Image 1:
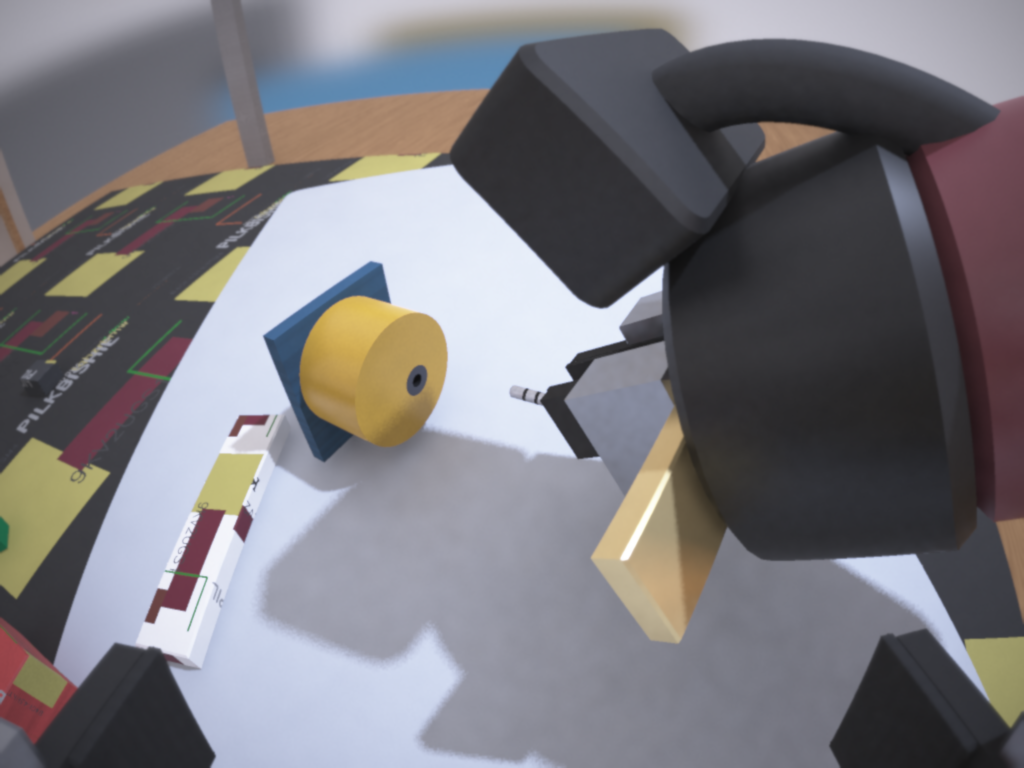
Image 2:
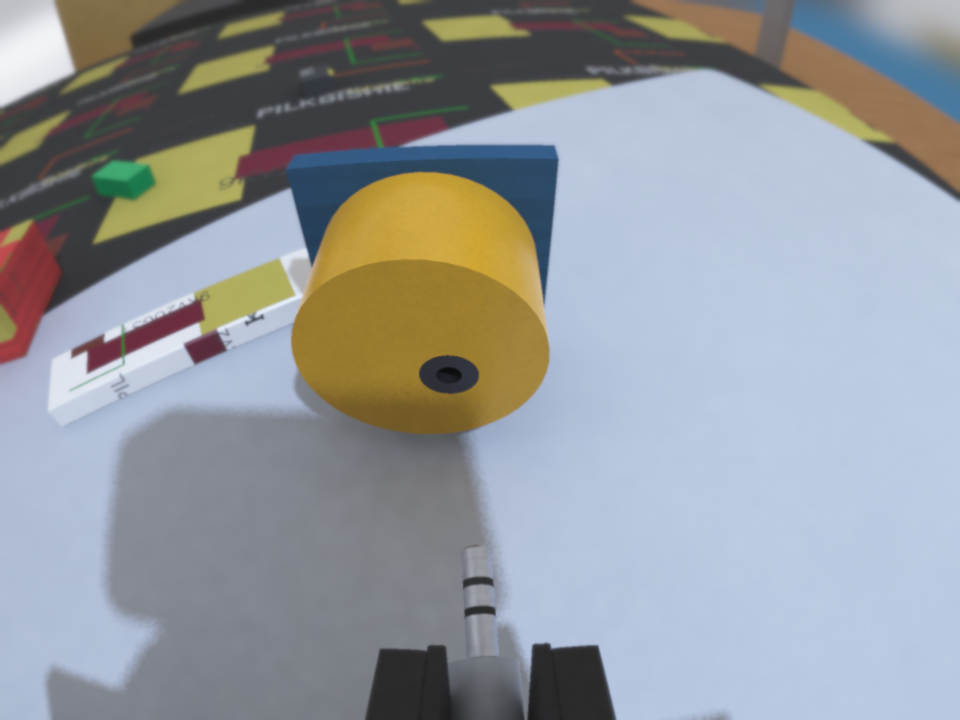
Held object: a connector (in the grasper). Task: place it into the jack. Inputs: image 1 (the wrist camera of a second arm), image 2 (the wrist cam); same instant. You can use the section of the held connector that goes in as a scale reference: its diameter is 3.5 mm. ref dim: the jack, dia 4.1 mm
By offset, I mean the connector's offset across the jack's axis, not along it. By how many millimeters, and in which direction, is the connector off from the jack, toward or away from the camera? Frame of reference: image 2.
4.8 mm toward the camera
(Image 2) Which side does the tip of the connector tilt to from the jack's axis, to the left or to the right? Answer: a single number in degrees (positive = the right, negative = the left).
-3
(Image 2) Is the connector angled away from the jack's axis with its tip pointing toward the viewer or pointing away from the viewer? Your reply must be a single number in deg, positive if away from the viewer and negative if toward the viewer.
2
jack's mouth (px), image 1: [417, 380]
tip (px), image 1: [511, 390]
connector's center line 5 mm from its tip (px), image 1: [527, 395]
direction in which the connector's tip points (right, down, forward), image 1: [-0.88, -0.23, 0.42]
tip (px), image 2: [475, 548]
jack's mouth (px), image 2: [449, 375]
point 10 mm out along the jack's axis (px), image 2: [447, 427]
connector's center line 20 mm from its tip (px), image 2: [487, 715]
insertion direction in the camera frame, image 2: [-0.01, -0.75, 0.66]
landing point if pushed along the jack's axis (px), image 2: [475, 355]
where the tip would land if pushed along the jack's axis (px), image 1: [423, 360]
